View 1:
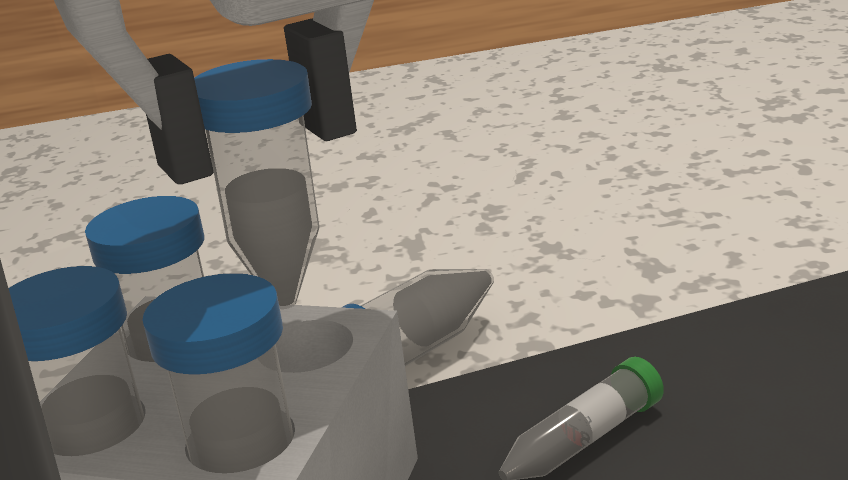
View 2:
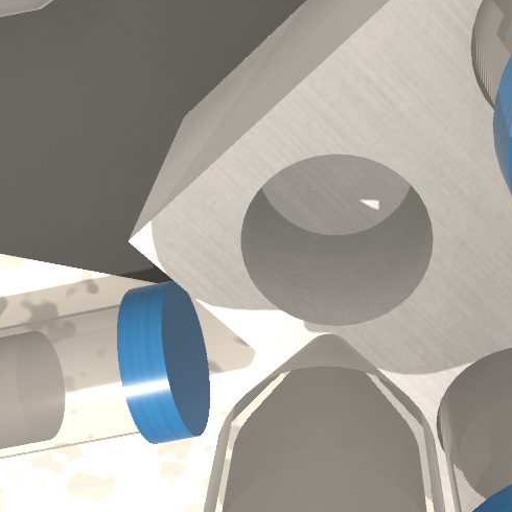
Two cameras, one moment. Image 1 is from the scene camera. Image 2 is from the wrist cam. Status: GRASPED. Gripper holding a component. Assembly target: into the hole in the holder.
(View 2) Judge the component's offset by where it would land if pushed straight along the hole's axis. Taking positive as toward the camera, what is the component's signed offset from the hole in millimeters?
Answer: -14 mm
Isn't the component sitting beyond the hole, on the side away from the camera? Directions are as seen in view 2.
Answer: Yes
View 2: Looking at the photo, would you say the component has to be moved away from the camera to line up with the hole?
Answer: No
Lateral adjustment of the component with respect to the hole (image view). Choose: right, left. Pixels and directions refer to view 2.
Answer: Right
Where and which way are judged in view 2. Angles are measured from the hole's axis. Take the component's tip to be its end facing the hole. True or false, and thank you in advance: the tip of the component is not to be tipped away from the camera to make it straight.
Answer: True
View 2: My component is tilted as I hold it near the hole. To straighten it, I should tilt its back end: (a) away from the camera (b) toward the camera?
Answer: a
